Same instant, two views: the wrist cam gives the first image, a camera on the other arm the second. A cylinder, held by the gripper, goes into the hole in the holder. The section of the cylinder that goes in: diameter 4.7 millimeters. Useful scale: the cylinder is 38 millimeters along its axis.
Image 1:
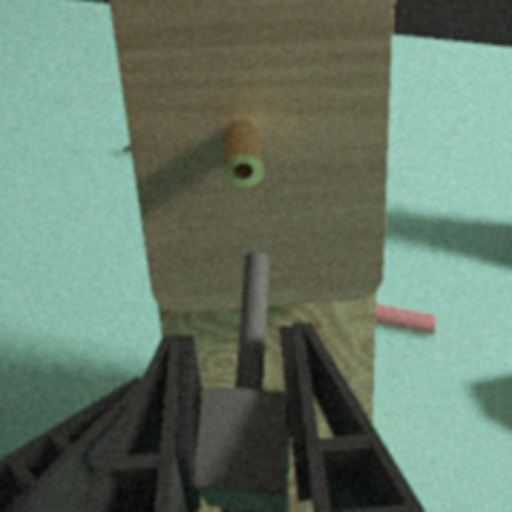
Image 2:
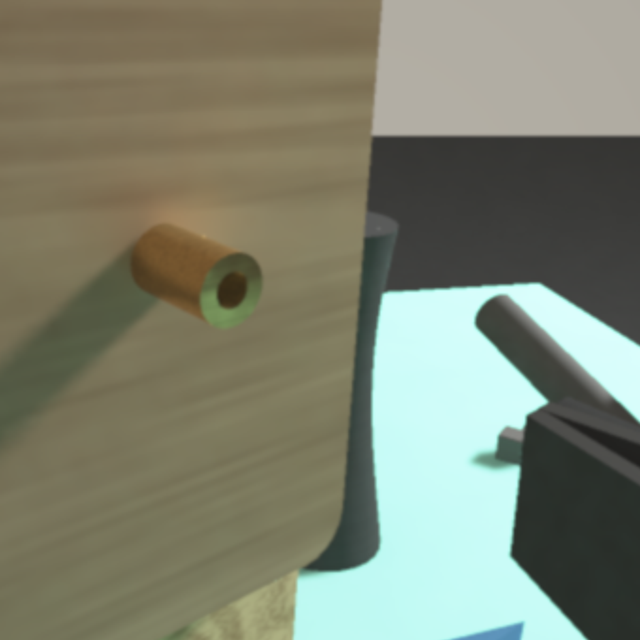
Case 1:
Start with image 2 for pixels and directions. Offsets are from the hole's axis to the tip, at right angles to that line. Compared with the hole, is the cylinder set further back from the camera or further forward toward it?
Further forward

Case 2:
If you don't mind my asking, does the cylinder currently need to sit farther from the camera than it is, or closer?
farther

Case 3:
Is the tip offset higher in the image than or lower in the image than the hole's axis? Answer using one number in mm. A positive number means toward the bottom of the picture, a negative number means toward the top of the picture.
-9

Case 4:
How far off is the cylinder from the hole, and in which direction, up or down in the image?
9 mm up

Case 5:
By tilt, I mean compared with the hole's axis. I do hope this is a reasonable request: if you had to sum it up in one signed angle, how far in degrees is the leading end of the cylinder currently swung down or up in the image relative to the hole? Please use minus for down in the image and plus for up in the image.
+21°

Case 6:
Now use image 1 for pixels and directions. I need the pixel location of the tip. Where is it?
(256, 256)

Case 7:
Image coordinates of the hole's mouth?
(243, 171)

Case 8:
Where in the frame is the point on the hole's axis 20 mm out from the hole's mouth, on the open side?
(247, 226)

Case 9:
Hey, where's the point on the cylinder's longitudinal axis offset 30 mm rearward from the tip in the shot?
(246, 441)

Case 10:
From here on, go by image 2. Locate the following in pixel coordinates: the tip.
(490, 310)

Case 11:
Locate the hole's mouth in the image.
(232, 290)

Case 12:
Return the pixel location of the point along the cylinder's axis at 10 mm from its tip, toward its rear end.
(557, 376)

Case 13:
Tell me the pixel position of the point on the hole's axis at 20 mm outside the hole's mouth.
(340, 339)

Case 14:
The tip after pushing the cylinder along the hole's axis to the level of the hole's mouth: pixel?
(243, 218)

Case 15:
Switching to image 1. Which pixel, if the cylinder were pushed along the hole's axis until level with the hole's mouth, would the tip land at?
(247, 139)
